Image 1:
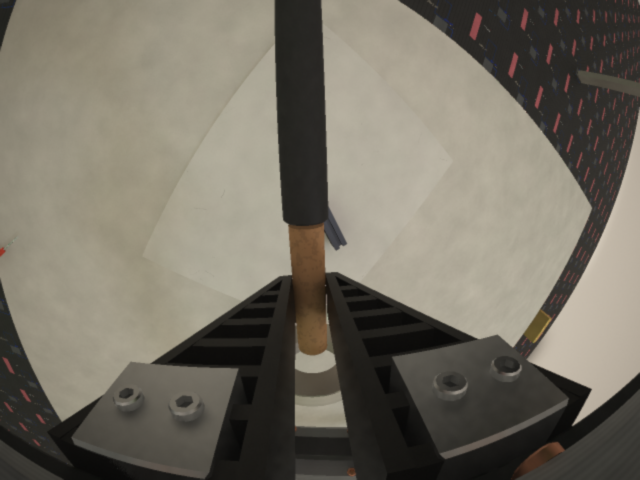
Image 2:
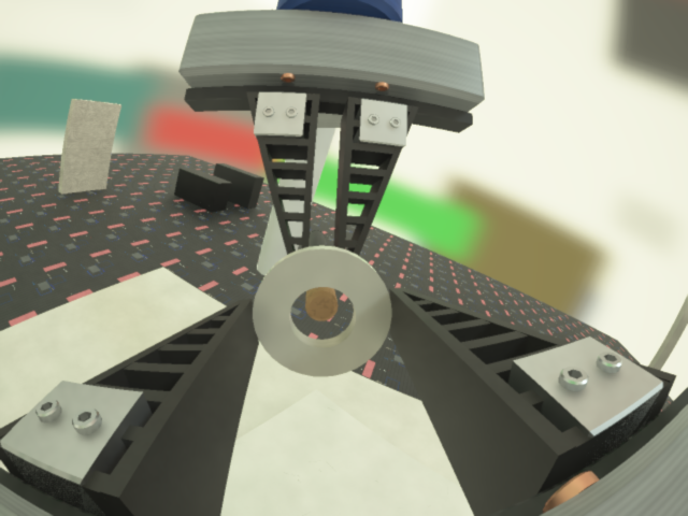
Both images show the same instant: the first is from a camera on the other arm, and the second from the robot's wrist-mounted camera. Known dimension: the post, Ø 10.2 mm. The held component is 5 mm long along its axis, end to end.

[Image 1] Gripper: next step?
It's lined up and straight, so guide it straight on.
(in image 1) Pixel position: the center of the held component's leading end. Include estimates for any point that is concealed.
(313, 354)
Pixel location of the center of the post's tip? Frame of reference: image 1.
(313, 348)
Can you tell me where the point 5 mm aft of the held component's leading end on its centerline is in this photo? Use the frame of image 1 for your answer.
(314, 364)
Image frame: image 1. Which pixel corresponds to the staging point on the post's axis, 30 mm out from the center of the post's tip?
(316, 398)
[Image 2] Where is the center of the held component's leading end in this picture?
(322, 311)
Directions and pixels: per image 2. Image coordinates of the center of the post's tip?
(321, 307)
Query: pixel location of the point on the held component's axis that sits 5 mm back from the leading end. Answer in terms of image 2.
(322, 318)
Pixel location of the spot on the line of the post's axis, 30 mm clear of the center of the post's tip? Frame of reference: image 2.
(326, 357)
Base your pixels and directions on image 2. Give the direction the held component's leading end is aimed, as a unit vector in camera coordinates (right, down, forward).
[-0.10, -0.21, 0.97]
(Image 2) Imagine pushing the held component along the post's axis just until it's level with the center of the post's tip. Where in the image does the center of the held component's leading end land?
(321, 307)
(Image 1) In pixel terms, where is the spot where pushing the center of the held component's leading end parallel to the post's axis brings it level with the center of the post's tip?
(313, 348)
